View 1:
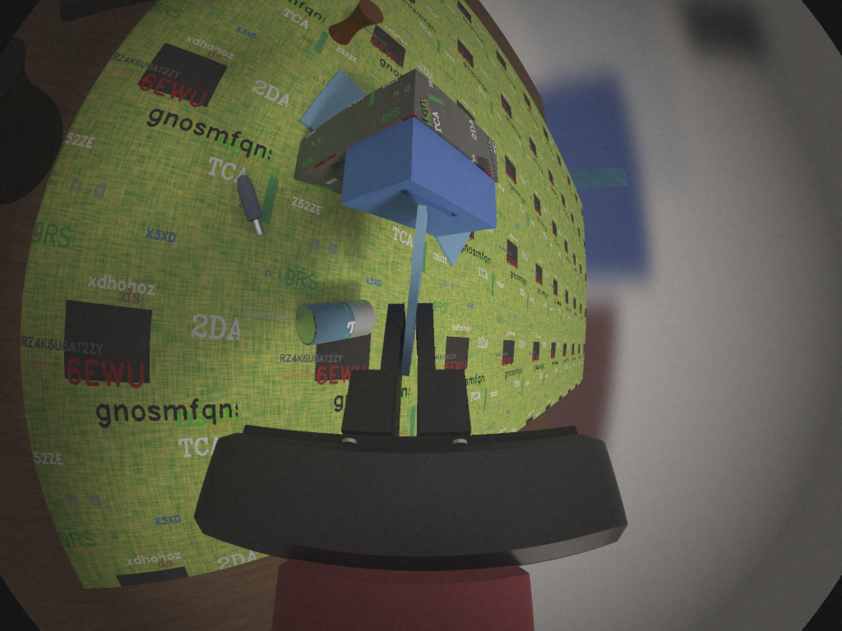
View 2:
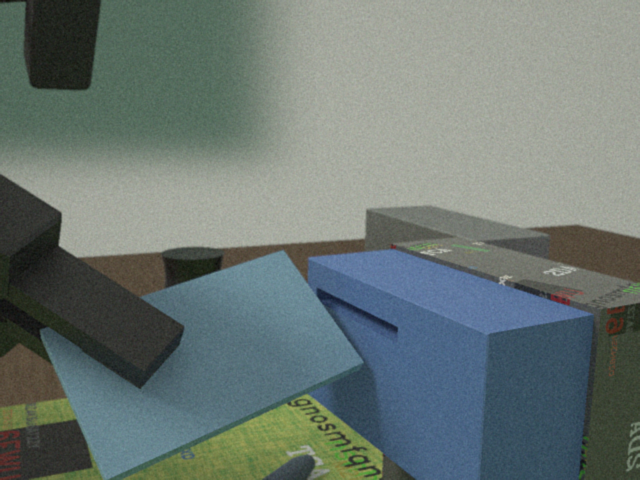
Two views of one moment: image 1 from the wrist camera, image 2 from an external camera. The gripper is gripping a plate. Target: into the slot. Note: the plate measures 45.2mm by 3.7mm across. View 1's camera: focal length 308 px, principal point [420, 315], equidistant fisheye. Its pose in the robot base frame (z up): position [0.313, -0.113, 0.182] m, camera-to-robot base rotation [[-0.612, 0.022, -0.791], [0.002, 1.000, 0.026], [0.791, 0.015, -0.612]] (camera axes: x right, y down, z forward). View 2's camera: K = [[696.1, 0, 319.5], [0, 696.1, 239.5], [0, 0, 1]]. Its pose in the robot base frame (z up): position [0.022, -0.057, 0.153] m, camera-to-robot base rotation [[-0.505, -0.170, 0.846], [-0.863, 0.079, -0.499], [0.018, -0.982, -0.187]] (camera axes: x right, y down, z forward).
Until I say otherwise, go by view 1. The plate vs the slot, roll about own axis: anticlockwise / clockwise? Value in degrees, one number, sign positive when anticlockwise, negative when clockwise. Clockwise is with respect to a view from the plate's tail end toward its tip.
-37
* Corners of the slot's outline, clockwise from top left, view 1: [397, 191], [405, 189], [458, 215], [451, 216]
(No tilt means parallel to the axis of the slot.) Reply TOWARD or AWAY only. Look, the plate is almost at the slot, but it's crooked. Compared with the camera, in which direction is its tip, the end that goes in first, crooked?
TOWARD
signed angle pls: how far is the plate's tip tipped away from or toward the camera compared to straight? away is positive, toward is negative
-11°
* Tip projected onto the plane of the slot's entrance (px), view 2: [340, 304]
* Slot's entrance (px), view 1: [431, 204]
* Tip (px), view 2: [320, 306]
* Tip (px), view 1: [423, 212]
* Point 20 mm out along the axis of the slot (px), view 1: [430, 241]
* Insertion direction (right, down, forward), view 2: [0.88, -0.07, 0.47]
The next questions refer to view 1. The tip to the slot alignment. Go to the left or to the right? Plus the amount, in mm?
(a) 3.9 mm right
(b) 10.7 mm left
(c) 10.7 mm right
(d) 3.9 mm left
a
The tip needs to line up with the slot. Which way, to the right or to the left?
Right
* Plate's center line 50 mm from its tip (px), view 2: [166, 366]
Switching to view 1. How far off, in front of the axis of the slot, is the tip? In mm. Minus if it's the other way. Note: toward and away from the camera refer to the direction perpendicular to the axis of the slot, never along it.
6.4
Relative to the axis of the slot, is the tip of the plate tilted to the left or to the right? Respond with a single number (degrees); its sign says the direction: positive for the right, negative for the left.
5
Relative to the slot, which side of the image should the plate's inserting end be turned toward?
Left
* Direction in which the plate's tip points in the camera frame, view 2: [0.82, -0.27, 0.51]
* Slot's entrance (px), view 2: [353, 312]
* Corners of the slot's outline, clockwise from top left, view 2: [316, 287], [397, 326], [397, 343], [316, 300]
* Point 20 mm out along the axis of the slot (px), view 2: [292, 321]
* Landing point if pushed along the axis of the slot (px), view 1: [423, 199]
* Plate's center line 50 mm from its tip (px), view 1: [412, 312]
